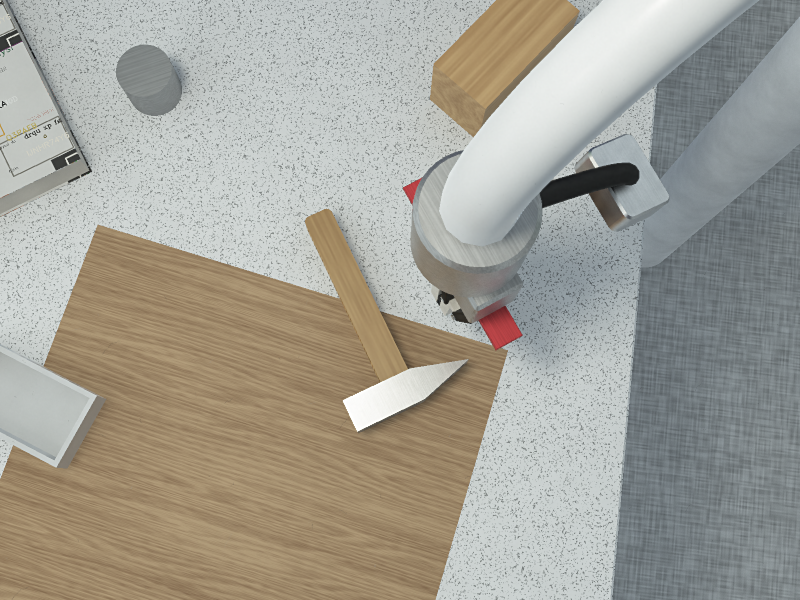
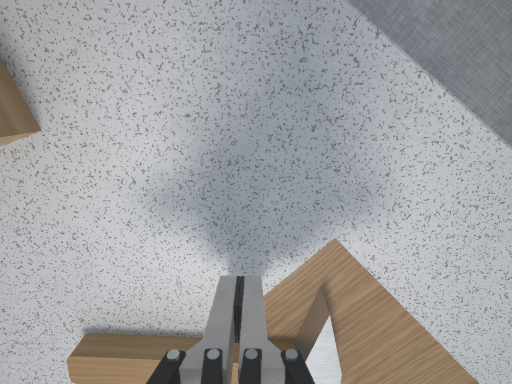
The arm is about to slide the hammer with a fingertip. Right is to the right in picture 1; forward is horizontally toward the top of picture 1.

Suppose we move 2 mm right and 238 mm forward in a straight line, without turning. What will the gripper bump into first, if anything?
The block
